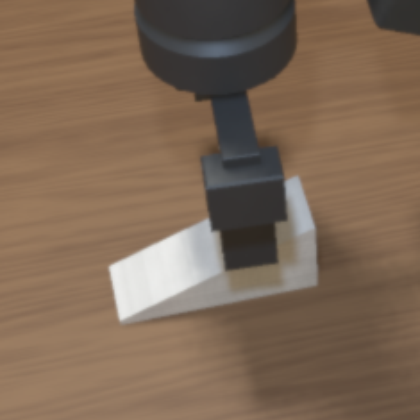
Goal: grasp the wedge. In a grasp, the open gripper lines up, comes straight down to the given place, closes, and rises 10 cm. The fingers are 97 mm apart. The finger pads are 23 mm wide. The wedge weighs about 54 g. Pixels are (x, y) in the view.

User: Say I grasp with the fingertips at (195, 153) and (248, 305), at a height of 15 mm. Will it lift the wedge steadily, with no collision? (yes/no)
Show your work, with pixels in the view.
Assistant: Way in: clear.
The fingers overlap it by 14 mm from their tips.
Width at the pads: 31 mm
Once gripped, the pads press on it head-on.
Weight: about 54 g
Center of mass: (239, 253), 3 mm horizontally from the middle of where it's gripped
The pads can hold that.
Answer: yes
